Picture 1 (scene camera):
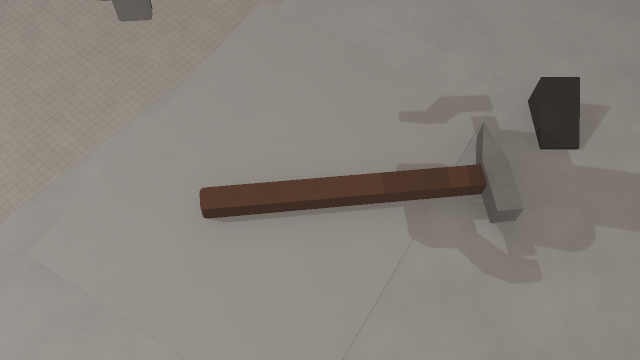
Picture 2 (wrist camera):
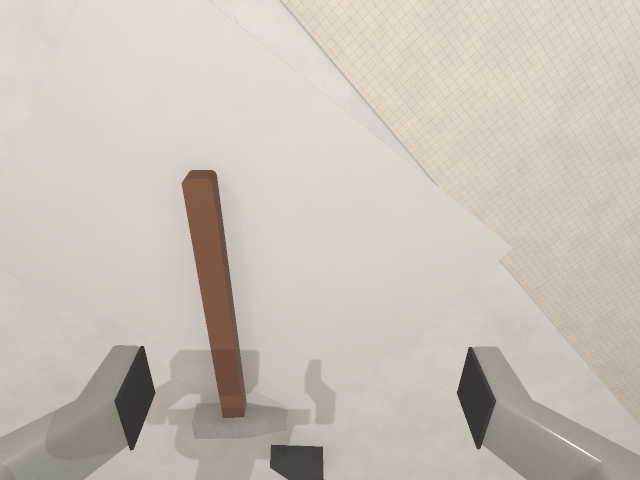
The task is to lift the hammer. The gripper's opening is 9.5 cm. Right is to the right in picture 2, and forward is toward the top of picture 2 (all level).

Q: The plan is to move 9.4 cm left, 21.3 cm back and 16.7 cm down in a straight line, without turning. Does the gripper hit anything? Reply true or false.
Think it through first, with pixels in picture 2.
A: Path of the gripper's tip: [307, 370] to [206, 399]
Height above the table: 20.8 cm to 4.1 cm
Nothing is in the way.
Answer: false
